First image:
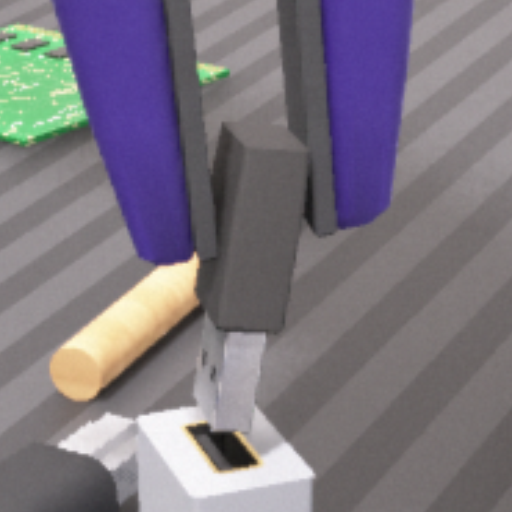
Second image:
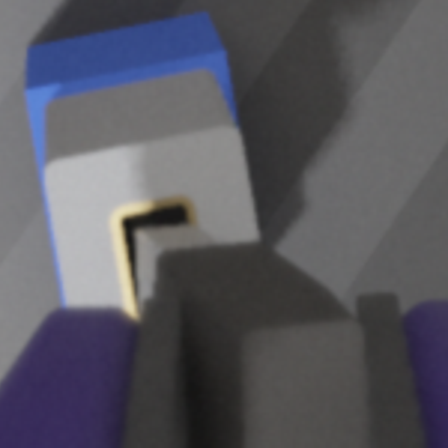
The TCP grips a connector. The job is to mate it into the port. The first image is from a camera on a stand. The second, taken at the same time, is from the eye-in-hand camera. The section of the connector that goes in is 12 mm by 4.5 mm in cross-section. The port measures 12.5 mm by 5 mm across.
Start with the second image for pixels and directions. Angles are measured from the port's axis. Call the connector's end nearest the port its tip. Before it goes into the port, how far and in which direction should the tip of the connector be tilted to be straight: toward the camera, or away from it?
3.0° toward the camera

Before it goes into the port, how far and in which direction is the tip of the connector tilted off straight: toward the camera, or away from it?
3.0° away from the camera

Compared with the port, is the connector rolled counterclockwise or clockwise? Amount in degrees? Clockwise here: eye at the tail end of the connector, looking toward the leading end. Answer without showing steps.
clockwise, 8.7 deg

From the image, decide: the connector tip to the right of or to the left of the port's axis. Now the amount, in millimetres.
left, 0.1 mm

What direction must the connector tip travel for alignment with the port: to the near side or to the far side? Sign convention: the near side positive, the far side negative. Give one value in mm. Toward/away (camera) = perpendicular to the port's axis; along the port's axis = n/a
0.1
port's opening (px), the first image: [221, 445]
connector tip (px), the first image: [220, 413]
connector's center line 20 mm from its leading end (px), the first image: [247, 244]
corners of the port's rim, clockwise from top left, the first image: [183, 426], [223, 419], [261, 465], [219, 472]
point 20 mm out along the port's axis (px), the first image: [220, 285]
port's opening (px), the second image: [167, 294]
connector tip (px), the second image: [170, 315]
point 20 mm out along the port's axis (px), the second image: [188, 399]
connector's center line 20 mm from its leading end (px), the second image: [247, 392]
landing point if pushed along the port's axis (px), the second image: [166, 296]
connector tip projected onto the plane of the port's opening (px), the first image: [221, 445]
